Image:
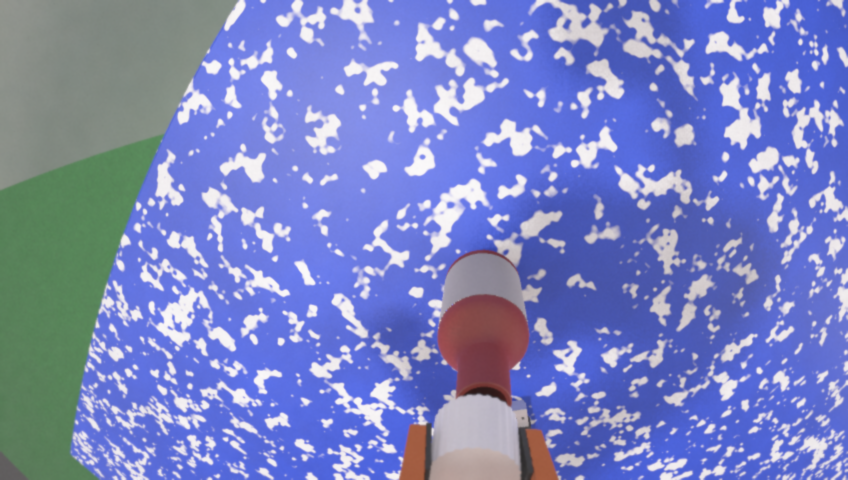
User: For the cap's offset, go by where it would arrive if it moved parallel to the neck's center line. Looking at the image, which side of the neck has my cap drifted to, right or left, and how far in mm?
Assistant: Left, 2.0 mm
